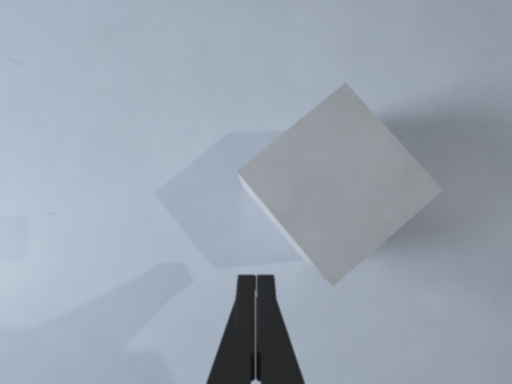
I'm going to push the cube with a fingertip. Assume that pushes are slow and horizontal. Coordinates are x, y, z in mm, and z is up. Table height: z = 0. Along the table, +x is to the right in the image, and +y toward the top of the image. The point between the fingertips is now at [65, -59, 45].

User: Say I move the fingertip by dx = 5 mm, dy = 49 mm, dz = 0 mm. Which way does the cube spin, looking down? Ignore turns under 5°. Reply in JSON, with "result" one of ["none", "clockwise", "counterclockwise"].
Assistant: {"result": "clockwise"}

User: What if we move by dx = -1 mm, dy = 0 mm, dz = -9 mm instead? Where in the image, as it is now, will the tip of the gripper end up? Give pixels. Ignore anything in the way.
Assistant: [253, 280]

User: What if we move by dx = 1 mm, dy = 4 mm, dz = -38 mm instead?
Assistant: [257, 259]
